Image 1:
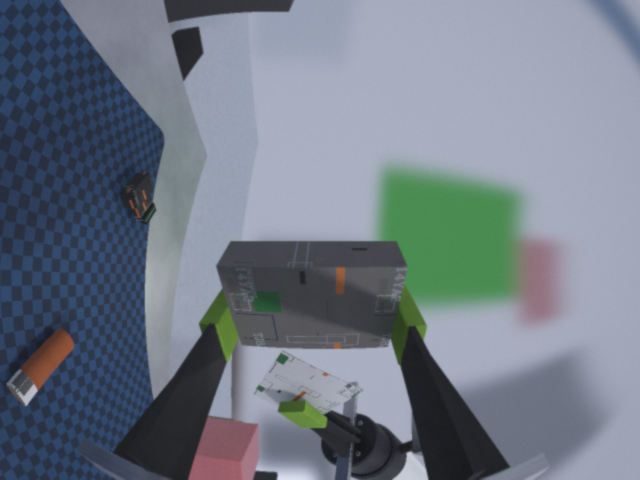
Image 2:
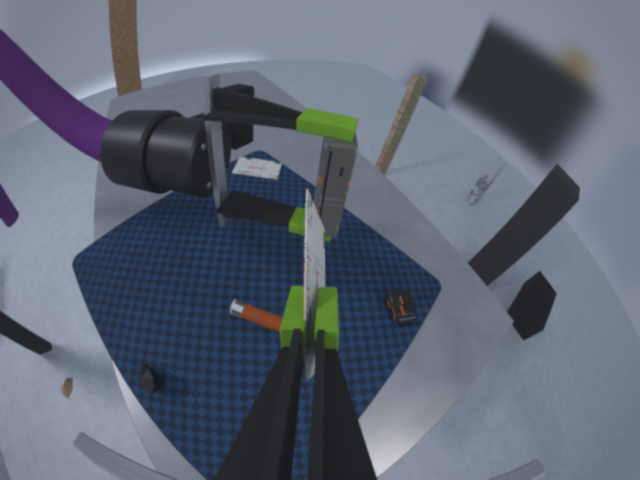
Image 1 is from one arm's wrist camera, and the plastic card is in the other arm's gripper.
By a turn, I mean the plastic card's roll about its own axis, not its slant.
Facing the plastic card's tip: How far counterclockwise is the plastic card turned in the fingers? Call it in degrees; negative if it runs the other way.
-8.2

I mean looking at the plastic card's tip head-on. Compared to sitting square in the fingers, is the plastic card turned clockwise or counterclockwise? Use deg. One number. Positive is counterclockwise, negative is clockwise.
-8.2

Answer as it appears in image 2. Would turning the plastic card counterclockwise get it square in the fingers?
no

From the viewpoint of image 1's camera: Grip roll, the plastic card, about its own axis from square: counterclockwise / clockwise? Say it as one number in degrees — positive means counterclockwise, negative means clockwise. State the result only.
-8.2
